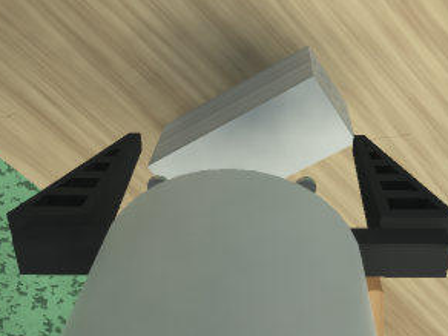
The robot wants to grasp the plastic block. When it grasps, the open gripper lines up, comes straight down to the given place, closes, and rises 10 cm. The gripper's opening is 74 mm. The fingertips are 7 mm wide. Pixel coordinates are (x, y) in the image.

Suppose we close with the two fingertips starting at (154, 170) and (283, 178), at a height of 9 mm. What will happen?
It slips out as the fingers close.
